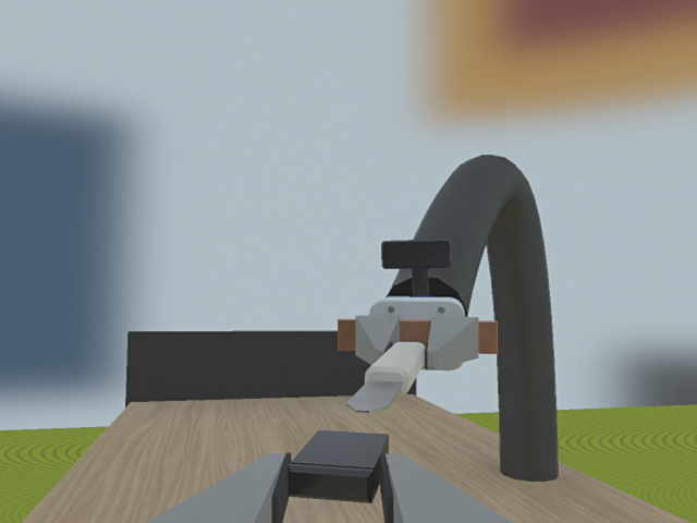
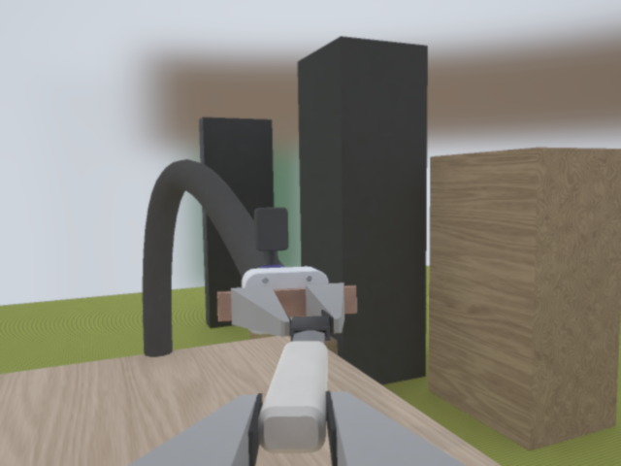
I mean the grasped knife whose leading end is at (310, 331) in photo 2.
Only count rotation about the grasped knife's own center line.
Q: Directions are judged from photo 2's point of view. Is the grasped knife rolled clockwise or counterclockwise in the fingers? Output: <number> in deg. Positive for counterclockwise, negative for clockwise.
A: 0
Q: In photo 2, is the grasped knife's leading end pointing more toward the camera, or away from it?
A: Away
